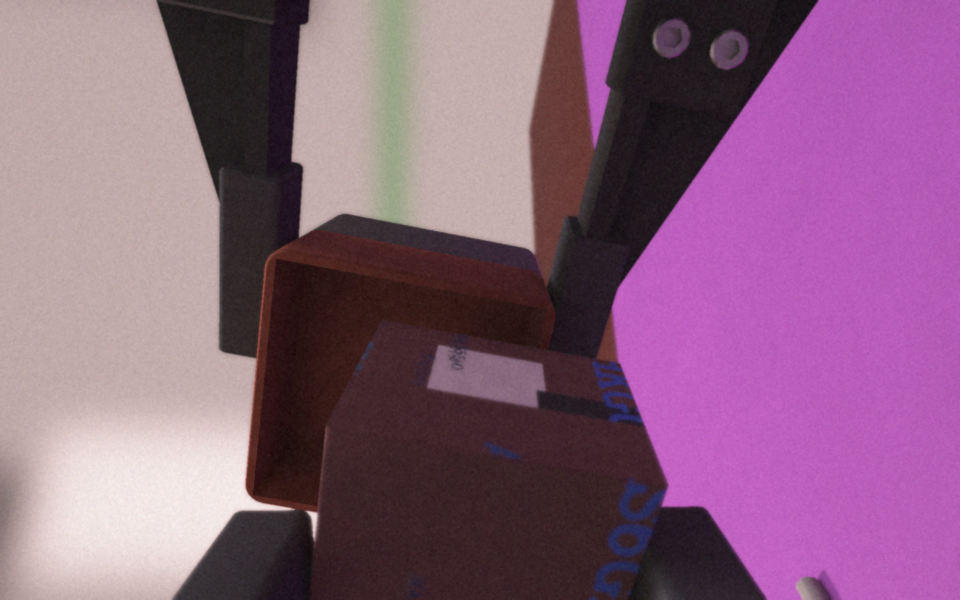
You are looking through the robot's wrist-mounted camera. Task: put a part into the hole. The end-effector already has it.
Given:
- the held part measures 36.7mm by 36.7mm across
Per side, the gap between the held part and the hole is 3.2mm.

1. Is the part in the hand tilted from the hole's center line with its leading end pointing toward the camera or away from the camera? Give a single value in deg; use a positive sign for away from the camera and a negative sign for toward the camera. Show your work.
If it were straight, the part would be seen about 29° from end-on
It's seen about 34° from end-on
Its rear end leans 34 - 29 = 5° away from the camera, so its leading end points toward the camera
So: -5
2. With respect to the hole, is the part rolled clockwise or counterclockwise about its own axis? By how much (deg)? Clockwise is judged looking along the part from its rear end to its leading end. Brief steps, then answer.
Across its leading end, its midline runs from [368, 422] to [591, 462]
Matched to the hole, that would run from [368, 421] to [590, 463]
So it's rolled about 1° counterclockwise
So: counterclockwise, 1 degree
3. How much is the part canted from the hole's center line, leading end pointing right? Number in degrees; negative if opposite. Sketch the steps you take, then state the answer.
Leading end at [480, 442]
20 mm back along its center line: [473, 529]
If it were straight, that would be at [477, 520]
The difference has a component of 2.4 px left
At about 7.64 px/mm, that's 2.4 / 7.64 = 0.3 mm
Its rear end leans asin(0.3 / 20) = 1° that way, so its leading end points right
So: 1
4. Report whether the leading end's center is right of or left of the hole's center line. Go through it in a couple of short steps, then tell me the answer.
Leading end at [480, 442], hole at [392, 406]
Gap along the axis ≈ 3.8 mm
Pushed straight in, it lands at [480, 431]
Its miss has a component of 90.9 px right
Scale that way ≈ 5.97 px/mm
Offset = 90.9 / 5.97 = 15.2 mm
So: right
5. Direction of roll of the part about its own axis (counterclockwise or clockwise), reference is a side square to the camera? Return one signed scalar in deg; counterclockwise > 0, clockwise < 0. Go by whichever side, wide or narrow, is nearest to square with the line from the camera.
-6
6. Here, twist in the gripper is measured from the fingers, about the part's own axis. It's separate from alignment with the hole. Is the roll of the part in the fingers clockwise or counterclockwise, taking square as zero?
clockwise
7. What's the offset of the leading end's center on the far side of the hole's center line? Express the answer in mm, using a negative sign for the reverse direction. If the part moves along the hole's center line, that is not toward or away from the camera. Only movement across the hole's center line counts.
1.6
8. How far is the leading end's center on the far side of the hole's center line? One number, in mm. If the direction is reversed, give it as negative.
1.6
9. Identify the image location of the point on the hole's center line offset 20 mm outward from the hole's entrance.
[369, 473]
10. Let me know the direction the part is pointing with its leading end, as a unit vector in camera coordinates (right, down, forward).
[0.04, -0.34, 0.94]
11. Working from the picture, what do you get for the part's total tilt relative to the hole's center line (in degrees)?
4 degrees
